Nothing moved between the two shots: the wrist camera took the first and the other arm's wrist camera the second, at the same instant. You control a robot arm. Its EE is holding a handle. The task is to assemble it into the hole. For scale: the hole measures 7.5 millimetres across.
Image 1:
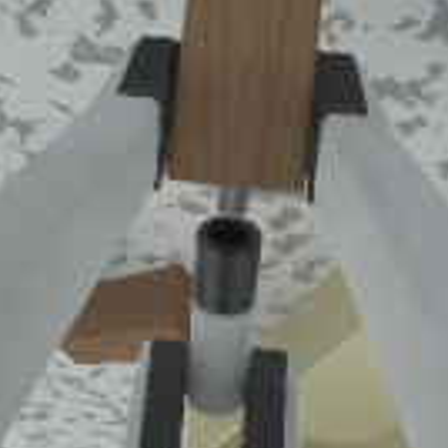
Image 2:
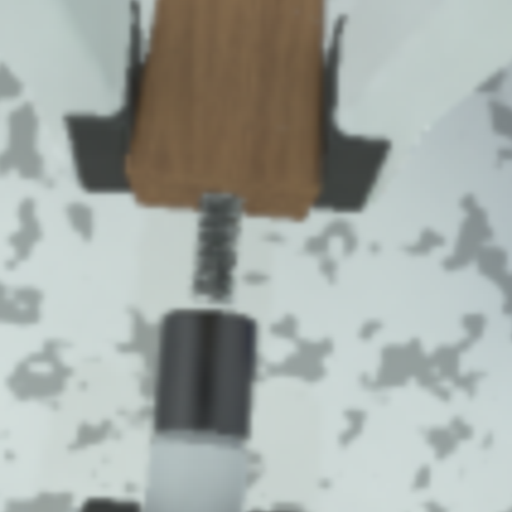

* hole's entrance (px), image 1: (229, 232)
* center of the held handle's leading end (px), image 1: (231, 209)
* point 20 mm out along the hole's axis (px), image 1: (238, 136)
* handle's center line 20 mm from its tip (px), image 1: (241, 118)
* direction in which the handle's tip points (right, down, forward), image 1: [-0.10, 0.84, 0.53]
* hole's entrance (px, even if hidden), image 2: (210, 318)
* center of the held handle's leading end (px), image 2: (211, 301)
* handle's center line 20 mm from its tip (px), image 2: (226, 150)
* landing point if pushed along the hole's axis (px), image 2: (209, 323)
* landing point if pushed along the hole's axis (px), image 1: (230, 222)

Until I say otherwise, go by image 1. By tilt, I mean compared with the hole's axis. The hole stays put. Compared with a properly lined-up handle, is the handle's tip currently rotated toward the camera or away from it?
The tip is rotated 5° away from the camera.

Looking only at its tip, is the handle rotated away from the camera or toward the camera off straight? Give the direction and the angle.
Away from the camera, 5°
